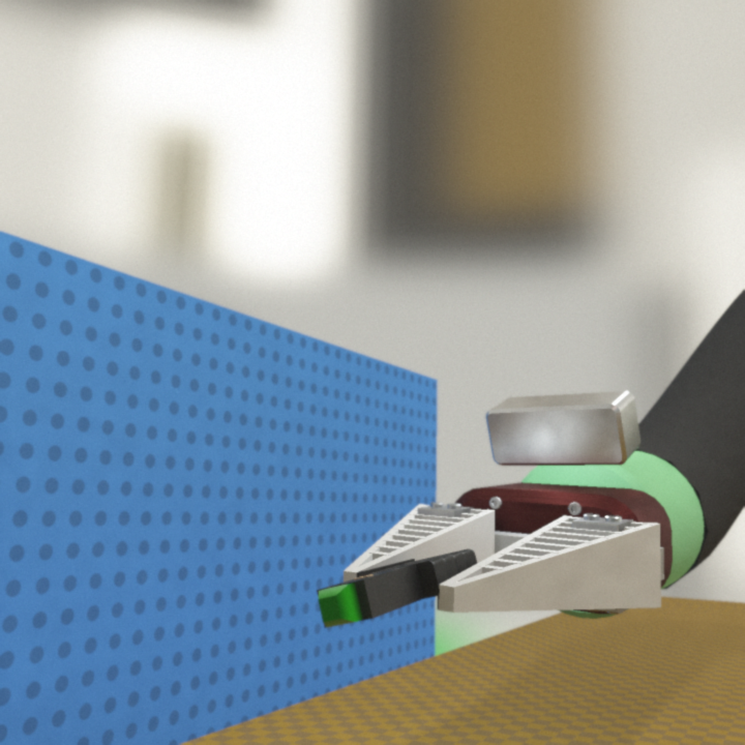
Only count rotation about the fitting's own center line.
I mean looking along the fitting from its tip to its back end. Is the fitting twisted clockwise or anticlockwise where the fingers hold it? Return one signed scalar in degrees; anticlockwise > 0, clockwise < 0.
17
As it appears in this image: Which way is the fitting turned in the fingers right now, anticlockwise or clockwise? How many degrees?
anticlockwise, 17°
